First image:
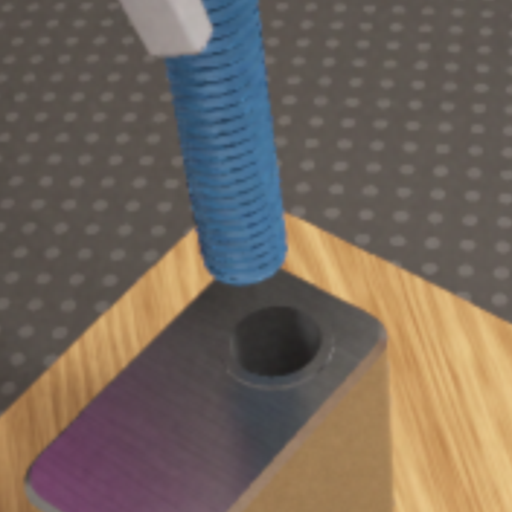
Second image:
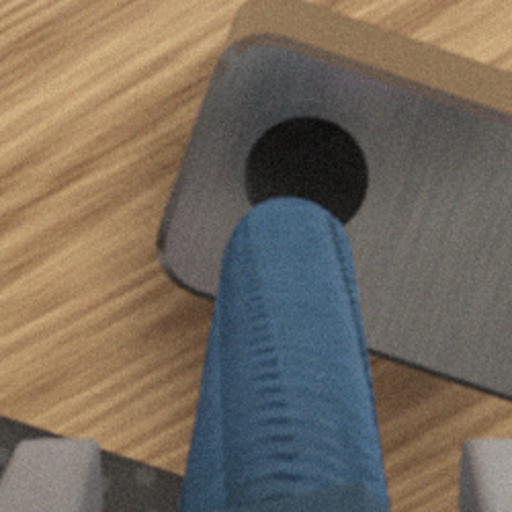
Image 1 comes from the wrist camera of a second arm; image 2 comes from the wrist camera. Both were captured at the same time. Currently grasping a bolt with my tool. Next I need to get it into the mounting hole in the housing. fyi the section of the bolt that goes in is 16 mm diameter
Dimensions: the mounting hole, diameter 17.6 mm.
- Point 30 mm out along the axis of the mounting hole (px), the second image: [309, 242]
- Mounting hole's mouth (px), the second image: [306, 177]
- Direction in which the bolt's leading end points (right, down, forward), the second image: [0.00, -0.10, 0.99]
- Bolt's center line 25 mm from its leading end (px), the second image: [286, 332]
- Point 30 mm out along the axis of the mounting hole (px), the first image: [260, 232]
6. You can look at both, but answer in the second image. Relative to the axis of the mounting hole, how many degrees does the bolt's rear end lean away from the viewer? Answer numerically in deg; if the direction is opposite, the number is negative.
0
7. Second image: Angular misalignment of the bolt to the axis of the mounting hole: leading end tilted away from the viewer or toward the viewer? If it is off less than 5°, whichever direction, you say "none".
none
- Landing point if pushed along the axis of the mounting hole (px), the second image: [288, 211]
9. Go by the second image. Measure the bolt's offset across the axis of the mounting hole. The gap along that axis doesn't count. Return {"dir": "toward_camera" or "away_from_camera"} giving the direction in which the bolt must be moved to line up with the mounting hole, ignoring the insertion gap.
{"dir": "toward_camera"}
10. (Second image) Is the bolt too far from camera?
Yes
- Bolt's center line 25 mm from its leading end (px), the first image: [229, 154]
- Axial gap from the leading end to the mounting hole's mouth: 20.2 mm
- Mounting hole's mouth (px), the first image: [275, 340]
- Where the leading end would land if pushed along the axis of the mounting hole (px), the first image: [256, 326]
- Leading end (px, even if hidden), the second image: [287, 256]
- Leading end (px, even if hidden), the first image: [244, 255]
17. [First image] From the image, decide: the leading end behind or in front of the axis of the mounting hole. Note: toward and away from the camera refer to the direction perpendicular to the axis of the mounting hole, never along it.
Behind
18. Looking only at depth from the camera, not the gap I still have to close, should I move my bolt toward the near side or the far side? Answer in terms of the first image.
Toward the near side.
